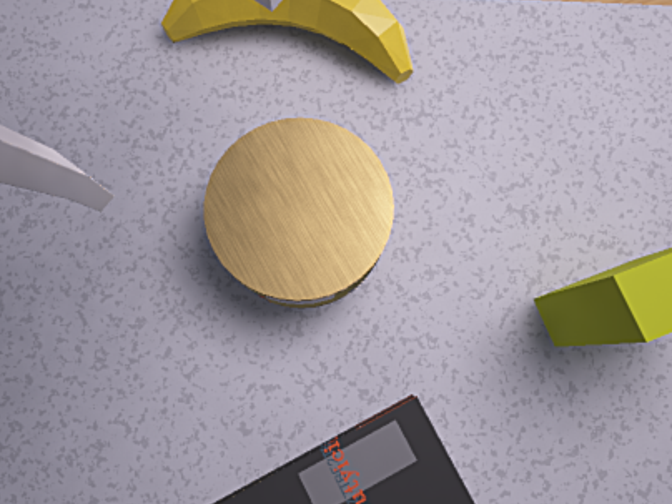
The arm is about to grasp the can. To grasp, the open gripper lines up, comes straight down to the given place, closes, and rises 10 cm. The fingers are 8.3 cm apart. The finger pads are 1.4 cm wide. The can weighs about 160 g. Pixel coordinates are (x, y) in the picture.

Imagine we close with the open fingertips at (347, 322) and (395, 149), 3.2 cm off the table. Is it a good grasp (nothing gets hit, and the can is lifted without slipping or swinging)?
No.
